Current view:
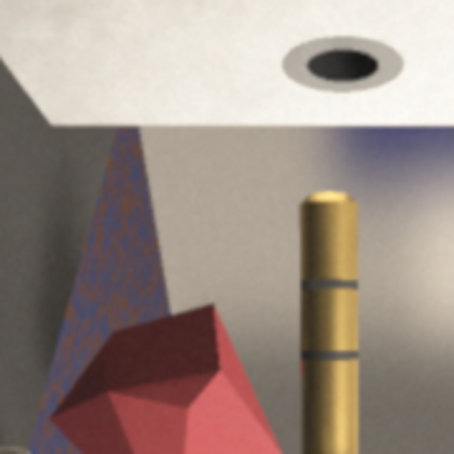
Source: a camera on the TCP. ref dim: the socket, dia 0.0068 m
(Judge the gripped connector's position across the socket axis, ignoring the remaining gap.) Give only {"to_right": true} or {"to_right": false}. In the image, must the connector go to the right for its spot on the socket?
{"to_right": true}

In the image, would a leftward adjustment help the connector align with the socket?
No

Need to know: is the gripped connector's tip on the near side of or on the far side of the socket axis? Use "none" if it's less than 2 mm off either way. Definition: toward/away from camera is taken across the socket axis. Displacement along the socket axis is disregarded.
Far side

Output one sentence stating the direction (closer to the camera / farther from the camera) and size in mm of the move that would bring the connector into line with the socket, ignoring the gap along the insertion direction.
Move it 12.8 mm closer to the camera.

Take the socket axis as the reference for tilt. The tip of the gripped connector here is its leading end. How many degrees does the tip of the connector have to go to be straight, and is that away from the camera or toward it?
9.7°, away from the camera

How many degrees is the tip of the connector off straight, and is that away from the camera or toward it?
9.7°, toward the camera
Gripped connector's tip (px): (328, 195)
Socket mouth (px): (342, 65)
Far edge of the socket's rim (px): (342, 81)
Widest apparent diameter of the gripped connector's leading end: 41 px
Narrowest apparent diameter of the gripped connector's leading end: 6 px
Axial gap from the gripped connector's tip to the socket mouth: 8.1 mm
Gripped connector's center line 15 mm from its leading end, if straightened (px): (328, 334)
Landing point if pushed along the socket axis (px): (328, 120)
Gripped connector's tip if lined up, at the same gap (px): (342, 151)
